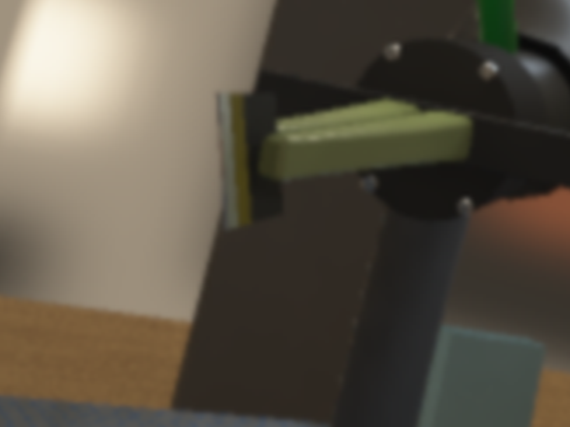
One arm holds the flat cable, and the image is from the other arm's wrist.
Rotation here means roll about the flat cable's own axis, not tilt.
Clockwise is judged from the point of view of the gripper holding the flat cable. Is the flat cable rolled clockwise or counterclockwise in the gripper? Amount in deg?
Clockwise, 17 degrees

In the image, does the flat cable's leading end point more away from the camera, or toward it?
Toward

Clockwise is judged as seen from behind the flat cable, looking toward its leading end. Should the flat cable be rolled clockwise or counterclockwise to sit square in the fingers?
Counterclockwise
